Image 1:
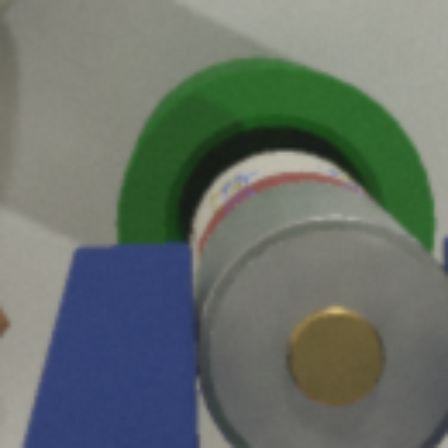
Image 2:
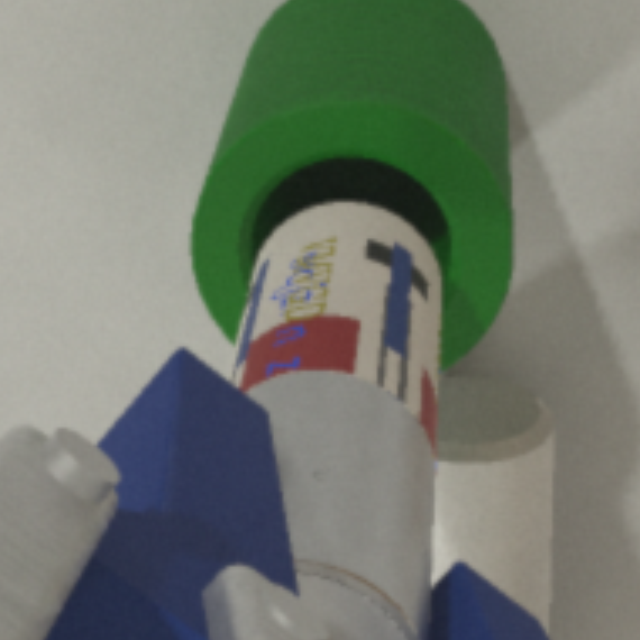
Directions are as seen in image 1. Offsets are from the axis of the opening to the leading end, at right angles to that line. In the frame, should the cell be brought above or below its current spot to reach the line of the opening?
Above

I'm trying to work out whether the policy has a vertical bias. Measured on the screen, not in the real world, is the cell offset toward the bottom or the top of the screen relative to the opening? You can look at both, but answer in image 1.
Bottom
